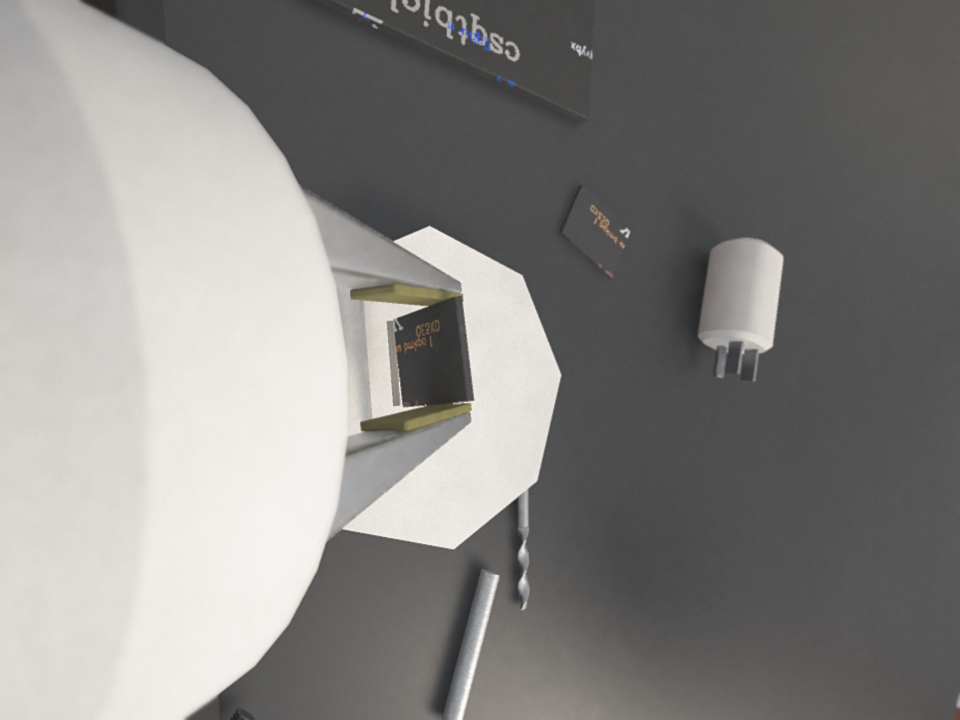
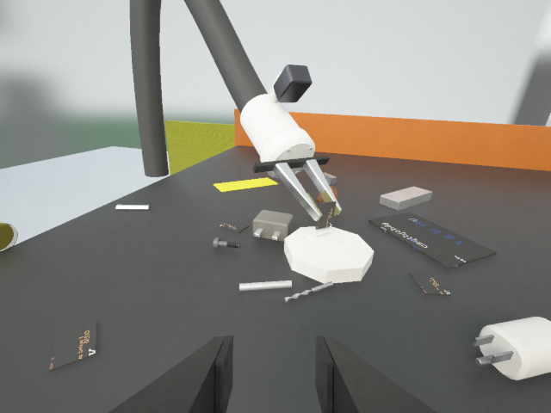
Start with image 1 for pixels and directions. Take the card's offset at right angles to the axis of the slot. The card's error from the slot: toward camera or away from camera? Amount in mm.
Toward camera, 2 mm.

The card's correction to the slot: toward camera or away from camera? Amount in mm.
Away from camera, 2 mm.

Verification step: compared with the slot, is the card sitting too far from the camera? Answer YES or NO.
NO

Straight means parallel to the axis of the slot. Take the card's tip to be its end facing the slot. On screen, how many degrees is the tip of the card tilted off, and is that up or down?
4°, down

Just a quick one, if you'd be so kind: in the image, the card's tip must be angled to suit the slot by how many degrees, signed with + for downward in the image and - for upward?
-4°

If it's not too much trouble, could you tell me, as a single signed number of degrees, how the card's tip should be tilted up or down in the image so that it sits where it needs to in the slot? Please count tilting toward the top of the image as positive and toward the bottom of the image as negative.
+4°
